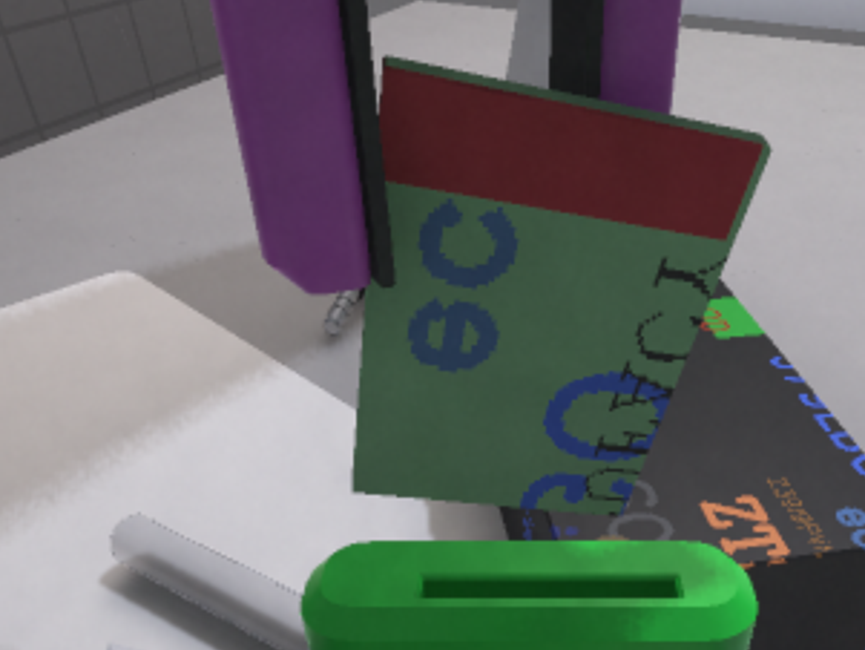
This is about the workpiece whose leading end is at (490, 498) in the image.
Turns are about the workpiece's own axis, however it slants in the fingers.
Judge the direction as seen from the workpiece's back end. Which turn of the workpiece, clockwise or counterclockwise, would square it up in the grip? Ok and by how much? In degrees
Counterclockwise, 21°

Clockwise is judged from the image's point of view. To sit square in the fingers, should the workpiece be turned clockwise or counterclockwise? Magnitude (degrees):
Counterclockwise, 21°
